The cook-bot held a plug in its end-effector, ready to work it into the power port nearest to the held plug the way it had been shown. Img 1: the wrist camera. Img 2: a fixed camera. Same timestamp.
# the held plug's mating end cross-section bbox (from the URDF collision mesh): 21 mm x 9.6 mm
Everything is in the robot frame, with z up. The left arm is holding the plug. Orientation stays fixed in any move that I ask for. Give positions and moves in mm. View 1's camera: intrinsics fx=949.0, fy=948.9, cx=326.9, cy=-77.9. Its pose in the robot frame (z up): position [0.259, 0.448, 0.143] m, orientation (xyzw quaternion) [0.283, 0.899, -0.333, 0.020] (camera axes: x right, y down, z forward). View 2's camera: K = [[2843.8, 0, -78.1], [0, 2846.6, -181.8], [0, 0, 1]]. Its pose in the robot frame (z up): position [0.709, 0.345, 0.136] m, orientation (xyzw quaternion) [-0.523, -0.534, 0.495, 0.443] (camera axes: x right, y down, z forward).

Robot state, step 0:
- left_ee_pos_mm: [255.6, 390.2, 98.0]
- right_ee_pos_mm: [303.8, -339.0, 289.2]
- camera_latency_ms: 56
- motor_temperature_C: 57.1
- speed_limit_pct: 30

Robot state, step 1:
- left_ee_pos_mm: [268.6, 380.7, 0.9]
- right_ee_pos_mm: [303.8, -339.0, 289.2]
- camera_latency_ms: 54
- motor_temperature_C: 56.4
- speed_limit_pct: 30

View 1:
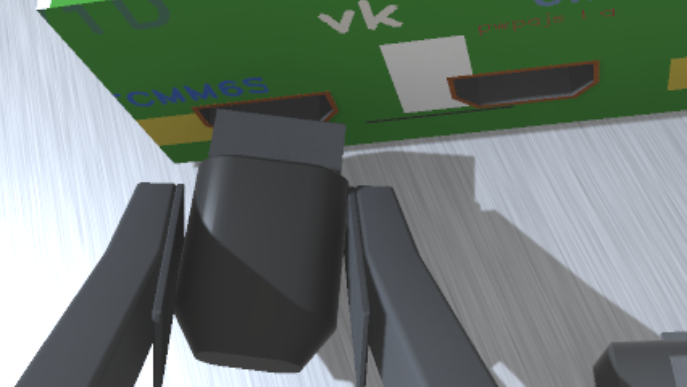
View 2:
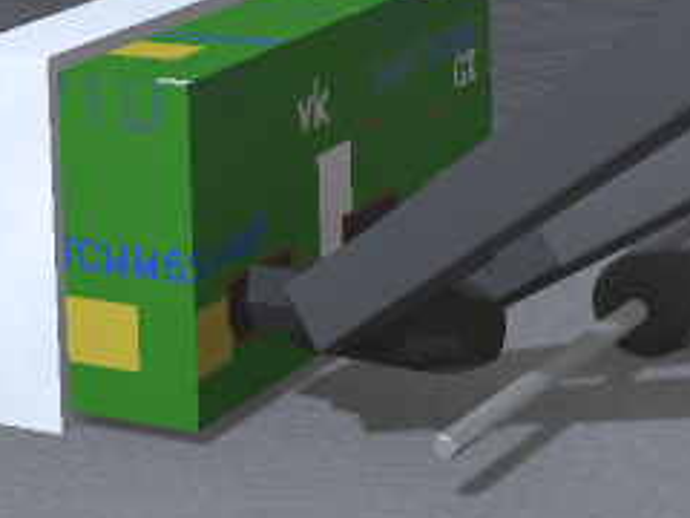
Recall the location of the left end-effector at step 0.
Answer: [255.6, 390.2, 98.0]
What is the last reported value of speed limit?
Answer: 30%
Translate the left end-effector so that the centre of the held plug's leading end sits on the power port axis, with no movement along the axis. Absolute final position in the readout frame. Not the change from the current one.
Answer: [270.4, 379.6, 1.0]
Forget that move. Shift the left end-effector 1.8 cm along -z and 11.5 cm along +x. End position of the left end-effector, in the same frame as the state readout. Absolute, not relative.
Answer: [383.6, 380.7, -17.1]
